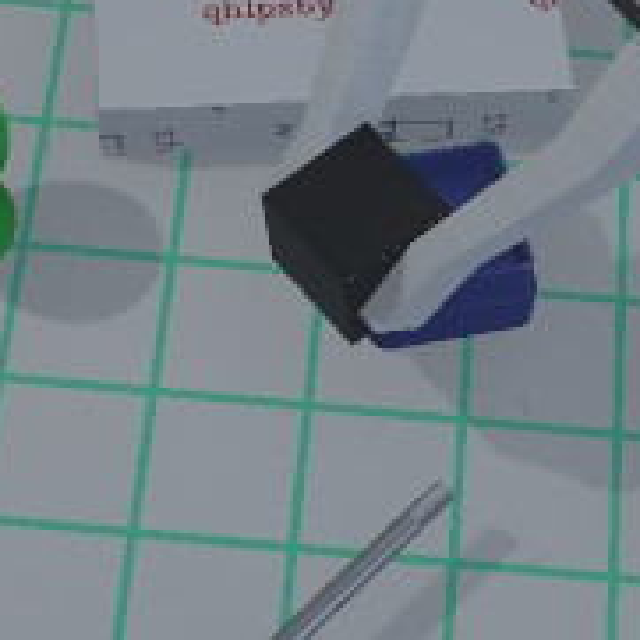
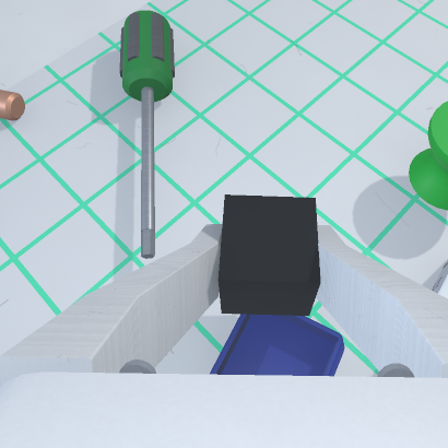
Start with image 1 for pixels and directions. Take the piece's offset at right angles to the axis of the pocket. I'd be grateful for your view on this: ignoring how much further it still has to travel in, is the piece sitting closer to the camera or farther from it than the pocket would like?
closer

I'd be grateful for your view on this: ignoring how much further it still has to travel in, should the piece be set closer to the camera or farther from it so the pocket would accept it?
farther

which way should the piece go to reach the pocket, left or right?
right

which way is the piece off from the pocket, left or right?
left

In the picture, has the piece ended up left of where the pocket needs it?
Yes

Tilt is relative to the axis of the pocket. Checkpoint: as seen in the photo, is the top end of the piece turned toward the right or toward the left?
left

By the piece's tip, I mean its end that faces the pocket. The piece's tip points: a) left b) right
b

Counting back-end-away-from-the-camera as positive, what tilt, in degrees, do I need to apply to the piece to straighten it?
2 degrees

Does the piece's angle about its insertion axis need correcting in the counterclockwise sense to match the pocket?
No.

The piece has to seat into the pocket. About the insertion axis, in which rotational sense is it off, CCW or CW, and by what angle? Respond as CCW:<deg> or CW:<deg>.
CCW:26
